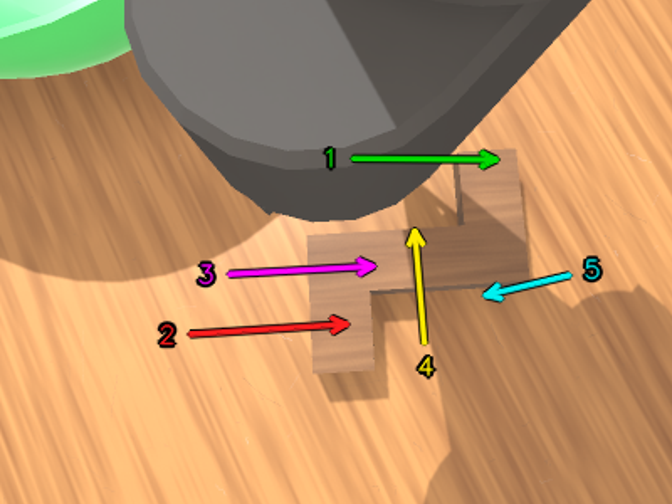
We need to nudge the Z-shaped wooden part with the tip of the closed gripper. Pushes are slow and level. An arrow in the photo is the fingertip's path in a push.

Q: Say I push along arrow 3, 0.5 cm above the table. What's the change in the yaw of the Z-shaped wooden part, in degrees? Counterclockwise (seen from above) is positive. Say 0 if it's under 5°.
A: 0
